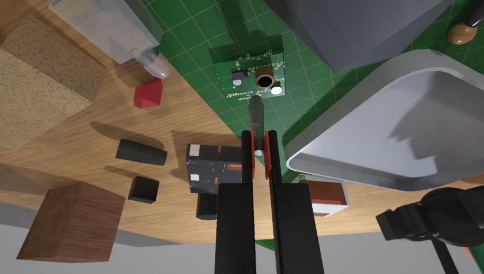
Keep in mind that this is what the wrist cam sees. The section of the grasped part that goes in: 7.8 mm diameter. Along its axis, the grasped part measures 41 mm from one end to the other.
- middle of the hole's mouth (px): (264, 81)
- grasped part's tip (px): (255, 99)
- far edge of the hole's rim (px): (265, 87)
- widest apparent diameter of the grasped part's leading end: 12 px
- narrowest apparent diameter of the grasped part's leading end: 9 px
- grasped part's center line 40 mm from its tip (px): (259, 151)
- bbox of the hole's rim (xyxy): [257, 76, 272, 87]
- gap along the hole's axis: 3.2 mm
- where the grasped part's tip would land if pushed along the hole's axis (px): (255, 95)
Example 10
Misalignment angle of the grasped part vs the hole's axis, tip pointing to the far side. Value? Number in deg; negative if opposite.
3.8
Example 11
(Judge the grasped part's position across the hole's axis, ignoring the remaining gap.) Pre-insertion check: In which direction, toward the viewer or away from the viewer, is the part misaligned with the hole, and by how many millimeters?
Away from the viewer, 11.4 mm
